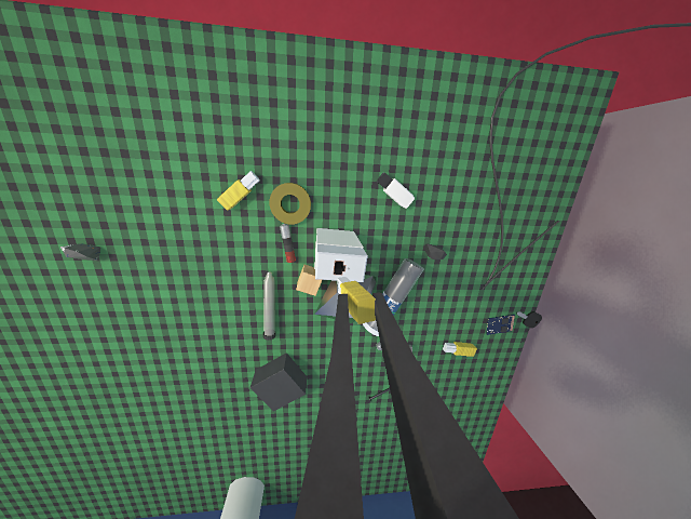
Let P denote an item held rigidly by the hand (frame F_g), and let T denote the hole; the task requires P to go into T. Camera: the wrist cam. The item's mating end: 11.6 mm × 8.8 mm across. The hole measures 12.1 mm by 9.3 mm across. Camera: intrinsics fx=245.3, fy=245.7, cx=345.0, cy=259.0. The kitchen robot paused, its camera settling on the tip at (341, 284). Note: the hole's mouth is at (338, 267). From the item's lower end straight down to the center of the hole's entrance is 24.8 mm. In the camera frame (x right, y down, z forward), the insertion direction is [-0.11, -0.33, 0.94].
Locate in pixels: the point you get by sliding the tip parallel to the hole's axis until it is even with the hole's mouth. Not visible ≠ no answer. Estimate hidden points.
(339, 271)
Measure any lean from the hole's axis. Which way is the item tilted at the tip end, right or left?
Left
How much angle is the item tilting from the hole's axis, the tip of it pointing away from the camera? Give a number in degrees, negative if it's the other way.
1
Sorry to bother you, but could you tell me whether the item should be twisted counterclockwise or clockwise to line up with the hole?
Clockwise
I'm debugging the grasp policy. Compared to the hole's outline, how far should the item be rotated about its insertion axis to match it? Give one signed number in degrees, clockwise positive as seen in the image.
8°
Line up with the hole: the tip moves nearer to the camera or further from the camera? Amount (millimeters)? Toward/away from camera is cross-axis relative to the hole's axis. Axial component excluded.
4 mm nearer
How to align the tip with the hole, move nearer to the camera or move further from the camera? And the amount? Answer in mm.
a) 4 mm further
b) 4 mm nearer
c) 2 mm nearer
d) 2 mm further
b
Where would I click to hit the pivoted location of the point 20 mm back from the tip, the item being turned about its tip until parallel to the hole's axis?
(344, 296)
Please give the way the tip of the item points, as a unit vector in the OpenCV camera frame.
[-0.33, -0.25, 0.91]
